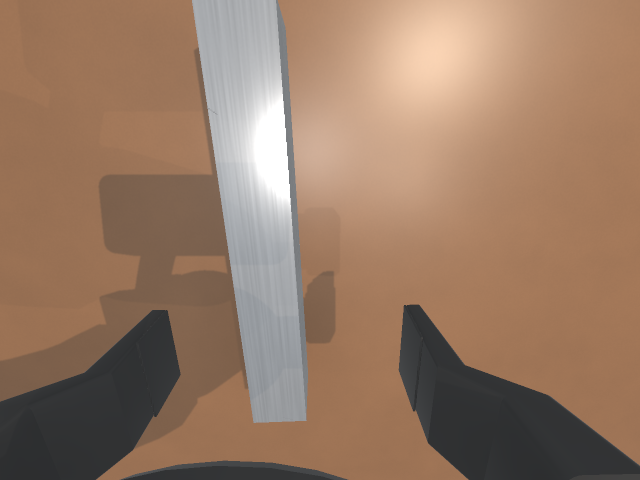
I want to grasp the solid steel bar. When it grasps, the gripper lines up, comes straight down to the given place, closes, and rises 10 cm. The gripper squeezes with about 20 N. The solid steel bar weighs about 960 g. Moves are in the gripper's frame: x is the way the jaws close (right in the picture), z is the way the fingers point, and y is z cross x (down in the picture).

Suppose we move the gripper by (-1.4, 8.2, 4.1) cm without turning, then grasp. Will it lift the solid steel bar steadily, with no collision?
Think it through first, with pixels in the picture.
Open fingertips: (210, 426) and (342, 423)
Their height above the table: 2.0 cm
Way in: clear.
Between the pads: nothing. They close 0.3 cm to the side of it.
Answer: No.

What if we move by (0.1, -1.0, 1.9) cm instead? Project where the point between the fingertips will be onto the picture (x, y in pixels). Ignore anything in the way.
(294, 282)

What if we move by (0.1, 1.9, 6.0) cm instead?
(303, 297)
